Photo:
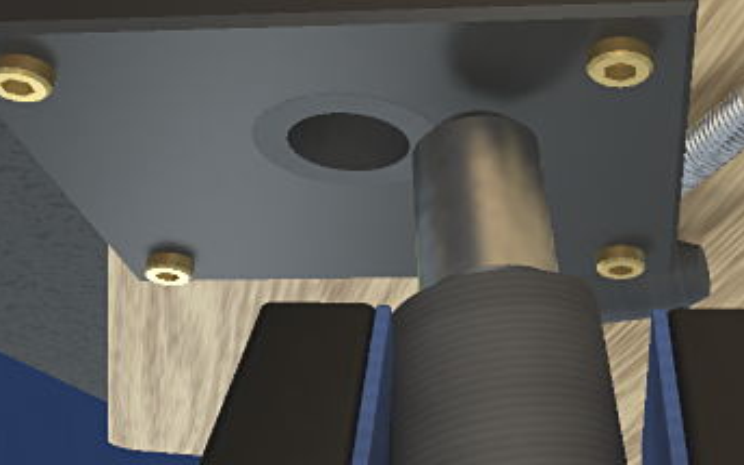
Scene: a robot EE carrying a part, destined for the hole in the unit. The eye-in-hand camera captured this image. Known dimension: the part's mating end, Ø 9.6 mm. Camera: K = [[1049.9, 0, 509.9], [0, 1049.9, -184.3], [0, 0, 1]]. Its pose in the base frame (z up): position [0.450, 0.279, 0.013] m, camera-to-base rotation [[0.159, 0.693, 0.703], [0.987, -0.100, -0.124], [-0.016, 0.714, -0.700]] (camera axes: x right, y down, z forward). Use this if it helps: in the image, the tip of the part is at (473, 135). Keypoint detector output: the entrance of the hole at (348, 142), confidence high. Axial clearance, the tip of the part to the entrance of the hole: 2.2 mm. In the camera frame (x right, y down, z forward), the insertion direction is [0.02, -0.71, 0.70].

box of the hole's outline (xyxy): [287, 112, 409, 170]
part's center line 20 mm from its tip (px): (503, 418)
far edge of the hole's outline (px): (348, 170)
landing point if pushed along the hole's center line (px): (474, 109)
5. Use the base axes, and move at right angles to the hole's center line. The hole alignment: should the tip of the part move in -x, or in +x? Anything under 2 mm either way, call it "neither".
+x
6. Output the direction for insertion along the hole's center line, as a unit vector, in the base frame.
[0.00, 0.00, -1.00]
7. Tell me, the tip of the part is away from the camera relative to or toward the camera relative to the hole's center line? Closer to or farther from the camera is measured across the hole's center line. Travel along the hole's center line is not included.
toward
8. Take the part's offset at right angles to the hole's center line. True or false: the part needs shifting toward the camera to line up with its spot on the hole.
False
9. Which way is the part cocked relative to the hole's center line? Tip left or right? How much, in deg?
left, 7 degrees
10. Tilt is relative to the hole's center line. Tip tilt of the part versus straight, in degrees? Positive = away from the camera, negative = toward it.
+5°
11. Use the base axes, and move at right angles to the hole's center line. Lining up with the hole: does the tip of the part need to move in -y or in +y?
-y
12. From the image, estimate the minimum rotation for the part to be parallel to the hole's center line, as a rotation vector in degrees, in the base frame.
[8, 3, 0]
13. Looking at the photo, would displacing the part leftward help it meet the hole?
Yes
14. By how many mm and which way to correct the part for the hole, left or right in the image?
9.8 mm left
